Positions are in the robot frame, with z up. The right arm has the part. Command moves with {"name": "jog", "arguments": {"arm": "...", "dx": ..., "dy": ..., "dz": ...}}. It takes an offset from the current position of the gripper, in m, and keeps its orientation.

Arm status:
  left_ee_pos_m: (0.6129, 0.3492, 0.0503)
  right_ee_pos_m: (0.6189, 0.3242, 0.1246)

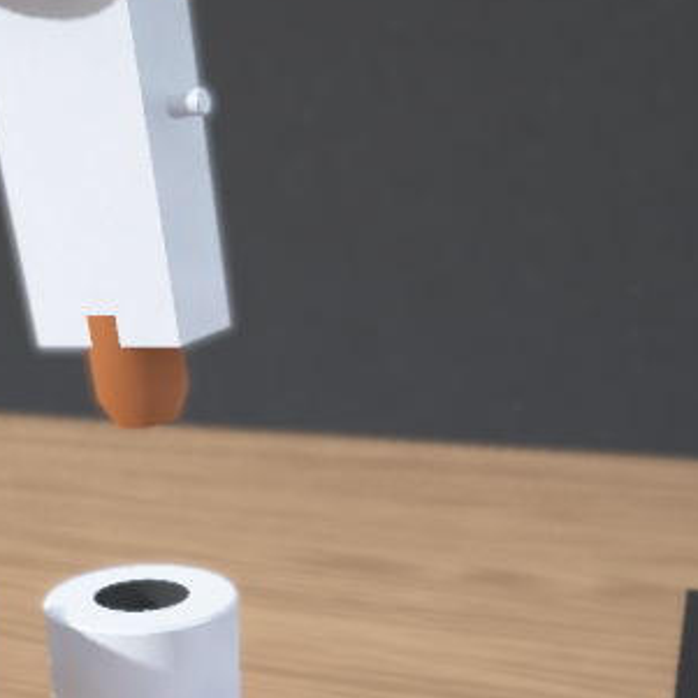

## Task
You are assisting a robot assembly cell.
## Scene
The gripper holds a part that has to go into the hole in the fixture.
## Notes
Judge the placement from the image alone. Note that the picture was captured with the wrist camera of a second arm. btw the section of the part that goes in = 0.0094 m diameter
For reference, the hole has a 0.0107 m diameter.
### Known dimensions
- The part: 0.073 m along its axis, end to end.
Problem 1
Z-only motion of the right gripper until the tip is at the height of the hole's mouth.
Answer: {"name": "jog", "arguments": {"arm": "right", "dx": 0.0000, "dy": 0.0000, "dz": -0.0197}}

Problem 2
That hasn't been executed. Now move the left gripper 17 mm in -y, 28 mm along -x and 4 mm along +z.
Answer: {"name": "jog", "arguments": {"arm": "left", "dx": -0.0280, "dy": -0.0170, "dz": 0.0040}}
